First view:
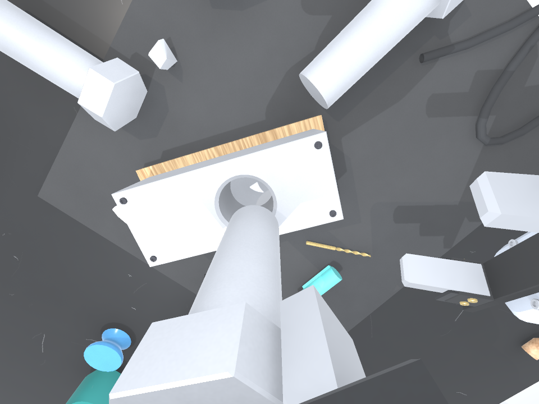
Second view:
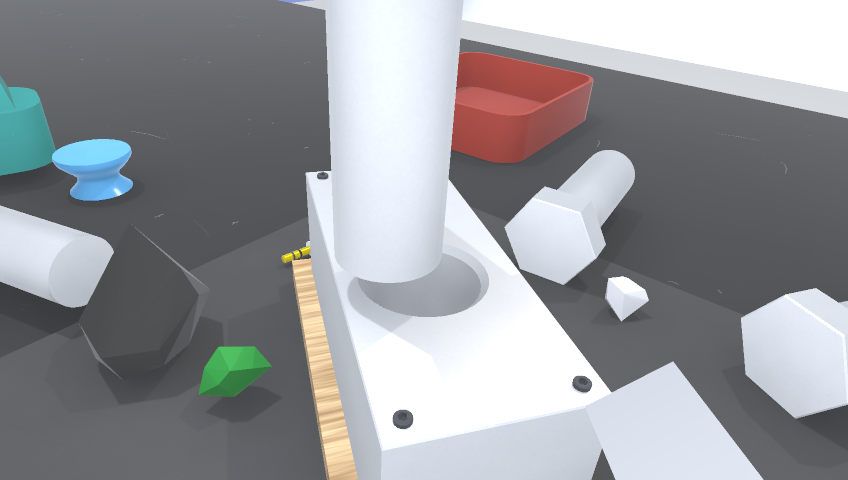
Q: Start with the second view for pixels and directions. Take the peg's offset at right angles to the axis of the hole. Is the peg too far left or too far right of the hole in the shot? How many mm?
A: Left, 9.4 mm

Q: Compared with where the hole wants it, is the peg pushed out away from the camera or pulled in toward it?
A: Pulled in
